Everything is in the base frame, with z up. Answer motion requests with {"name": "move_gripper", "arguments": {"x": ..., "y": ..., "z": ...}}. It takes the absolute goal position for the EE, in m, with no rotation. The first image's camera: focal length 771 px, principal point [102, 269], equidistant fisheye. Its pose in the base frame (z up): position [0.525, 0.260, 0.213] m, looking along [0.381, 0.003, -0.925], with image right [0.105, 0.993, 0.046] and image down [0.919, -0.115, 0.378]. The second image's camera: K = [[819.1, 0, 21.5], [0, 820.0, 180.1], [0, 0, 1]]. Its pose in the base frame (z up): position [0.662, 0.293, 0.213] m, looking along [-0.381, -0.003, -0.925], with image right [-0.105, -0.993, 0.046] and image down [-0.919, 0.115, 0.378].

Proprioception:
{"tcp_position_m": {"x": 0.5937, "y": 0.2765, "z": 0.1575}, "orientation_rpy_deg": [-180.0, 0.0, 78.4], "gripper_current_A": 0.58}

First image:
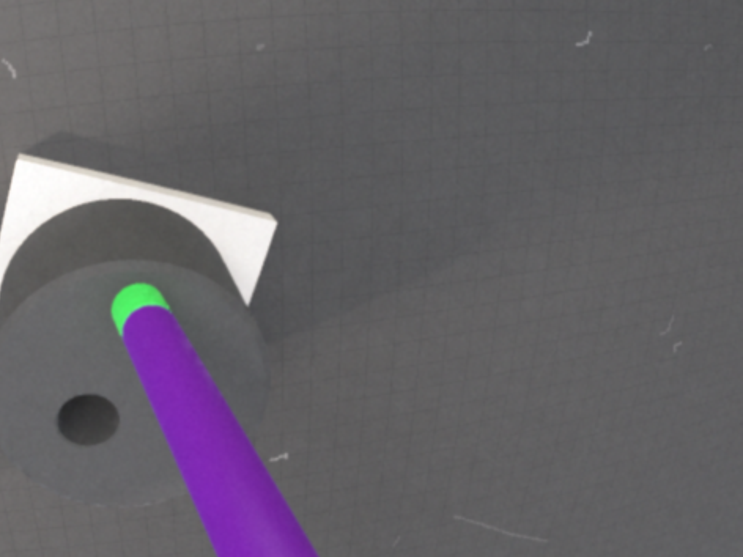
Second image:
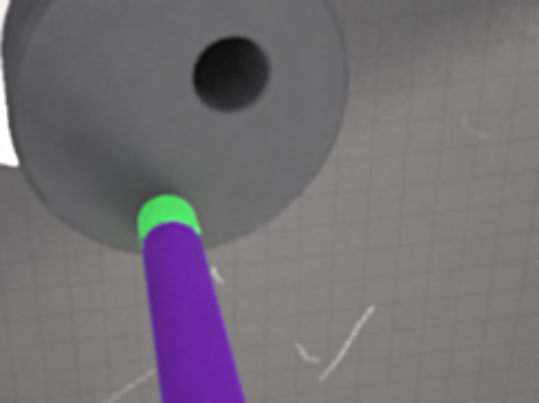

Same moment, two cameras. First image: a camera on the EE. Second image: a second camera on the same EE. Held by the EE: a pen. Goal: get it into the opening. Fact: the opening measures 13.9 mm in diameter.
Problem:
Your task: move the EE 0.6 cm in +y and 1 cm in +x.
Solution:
{"name": "move_gripper", "arguments": {"x": 0.6037, "y": 0.2825, "z": 0.1575}}
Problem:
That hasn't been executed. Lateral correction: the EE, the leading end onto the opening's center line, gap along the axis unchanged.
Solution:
{"name": "move_gripper", "arguments": {"x": 0.6207, "y": 0.2634, "z": 0.1575}}
